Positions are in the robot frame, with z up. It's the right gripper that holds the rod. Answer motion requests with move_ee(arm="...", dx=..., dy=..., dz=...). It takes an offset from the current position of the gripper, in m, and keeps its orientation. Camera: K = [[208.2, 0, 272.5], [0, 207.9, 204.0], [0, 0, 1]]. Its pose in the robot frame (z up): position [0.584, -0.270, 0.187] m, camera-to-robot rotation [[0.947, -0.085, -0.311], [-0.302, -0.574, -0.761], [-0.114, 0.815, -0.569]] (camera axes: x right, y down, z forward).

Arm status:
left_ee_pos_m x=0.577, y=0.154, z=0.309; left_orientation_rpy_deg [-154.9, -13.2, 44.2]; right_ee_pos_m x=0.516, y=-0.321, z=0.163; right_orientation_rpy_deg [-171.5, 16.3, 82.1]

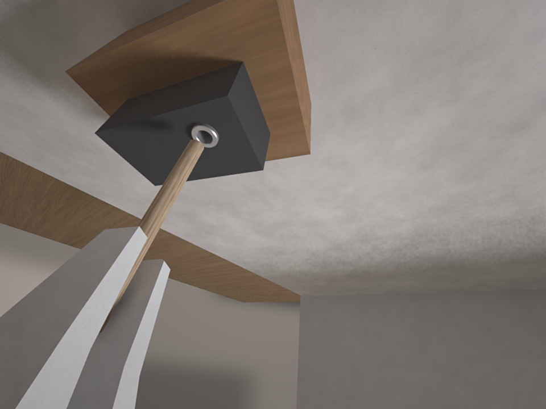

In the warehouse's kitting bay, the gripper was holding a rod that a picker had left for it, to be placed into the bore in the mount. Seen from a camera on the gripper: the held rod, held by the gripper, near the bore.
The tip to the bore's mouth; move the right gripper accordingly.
move_ee(arm="right", dx=-0.001, dy=-0.003, dz=-0.009)
